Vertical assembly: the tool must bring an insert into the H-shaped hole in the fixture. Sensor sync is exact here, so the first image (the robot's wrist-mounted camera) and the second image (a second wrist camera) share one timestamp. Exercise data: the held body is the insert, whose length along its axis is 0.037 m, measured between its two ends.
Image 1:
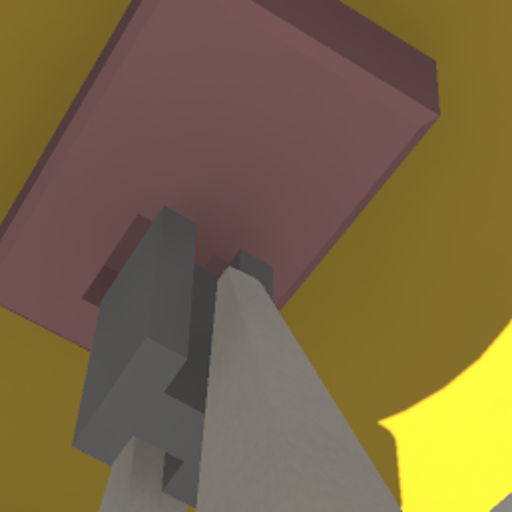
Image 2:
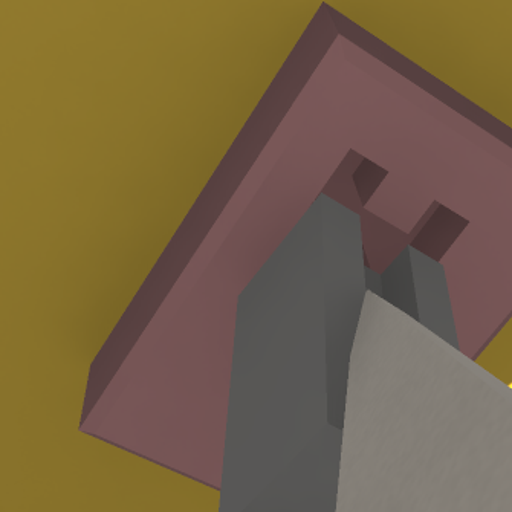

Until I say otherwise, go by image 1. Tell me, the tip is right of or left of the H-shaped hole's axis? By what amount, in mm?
3 mm right
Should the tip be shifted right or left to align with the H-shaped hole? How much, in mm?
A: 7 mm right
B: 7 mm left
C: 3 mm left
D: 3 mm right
C
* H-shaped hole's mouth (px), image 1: (162, 286)
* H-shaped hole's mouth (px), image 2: (368, 244)
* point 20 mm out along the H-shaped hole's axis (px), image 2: (397, 328)
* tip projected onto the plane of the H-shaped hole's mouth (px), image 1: (188, 269)
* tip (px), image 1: (185, 284)
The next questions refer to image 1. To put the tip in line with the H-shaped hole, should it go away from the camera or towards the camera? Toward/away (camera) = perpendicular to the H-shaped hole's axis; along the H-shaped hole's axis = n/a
away
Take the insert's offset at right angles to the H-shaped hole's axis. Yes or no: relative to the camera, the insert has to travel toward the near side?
No
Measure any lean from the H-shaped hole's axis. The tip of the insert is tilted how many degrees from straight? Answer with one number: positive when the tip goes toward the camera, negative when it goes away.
-9.1°
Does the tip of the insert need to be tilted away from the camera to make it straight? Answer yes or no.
no
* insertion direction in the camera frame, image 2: [-0.11, -0.51, 0.86]
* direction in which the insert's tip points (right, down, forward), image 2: [-0.02, -0.62, 0.78]
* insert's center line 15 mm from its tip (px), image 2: (343, 363)
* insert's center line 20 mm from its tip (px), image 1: (179, 355)
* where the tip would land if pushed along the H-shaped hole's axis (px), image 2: (336, 267)
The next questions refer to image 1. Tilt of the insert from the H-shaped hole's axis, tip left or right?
left
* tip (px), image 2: (339, 281)
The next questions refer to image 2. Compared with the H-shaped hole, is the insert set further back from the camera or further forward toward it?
Further back
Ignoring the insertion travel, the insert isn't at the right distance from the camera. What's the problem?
It's too far from the camera.
